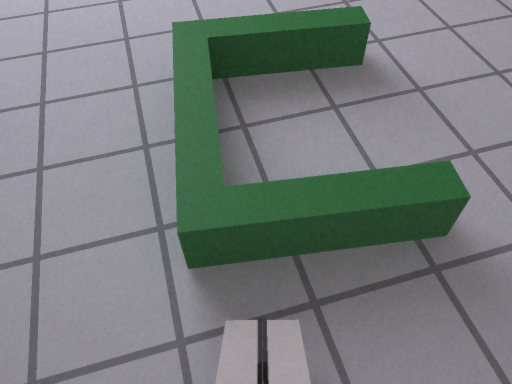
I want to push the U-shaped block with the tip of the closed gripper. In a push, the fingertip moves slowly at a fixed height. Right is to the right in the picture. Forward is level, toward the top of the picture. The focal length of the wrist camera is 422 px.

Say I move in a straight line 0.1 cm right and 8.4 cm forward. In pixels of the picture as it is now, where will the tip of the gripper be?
(263, 159)

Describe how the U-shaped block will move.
It slides along with almost no turn.
